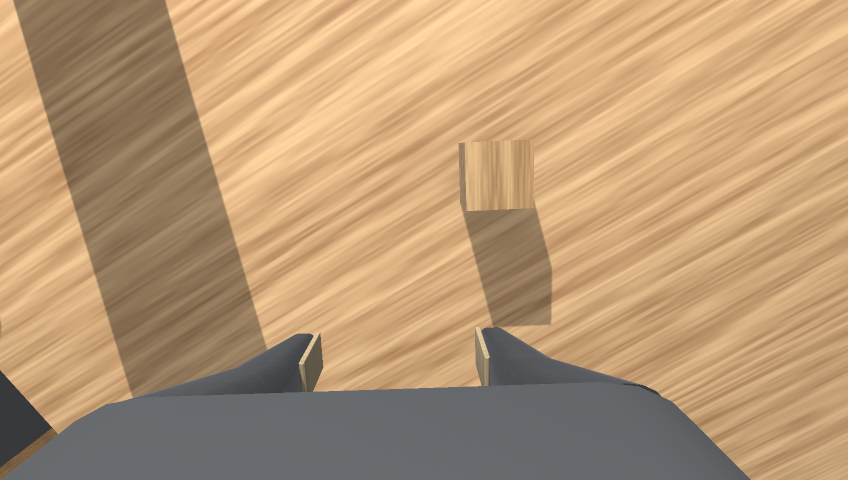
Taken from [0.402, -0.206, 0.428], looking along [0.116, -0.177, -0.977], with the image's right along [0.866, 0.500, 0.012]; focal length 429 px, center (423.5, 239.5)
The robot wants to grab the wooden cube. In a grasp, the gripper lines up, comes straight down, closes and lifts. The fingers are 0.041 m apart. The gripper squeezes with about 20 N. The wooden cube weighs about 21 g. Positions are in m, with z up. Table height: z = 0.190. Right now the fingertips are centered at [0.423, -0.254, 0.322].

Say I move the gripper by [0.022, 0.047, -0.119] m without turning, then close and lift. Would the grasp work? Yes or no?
Yes

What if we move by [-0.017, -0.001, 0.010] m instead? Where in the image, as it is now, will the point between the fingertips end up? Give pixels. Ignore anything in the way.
[333, 338]

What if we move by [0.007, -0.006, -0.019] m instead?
[410, 346]

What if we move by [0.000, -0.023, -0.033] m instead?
[371, 357]

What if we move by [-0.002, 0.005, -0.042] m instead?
[405, 280]

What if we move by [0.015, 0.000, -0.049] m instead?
[437, 306]

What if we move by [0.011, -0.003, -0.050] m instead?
[425, 307]

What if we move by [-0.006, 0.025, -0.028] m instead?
[425, 235]
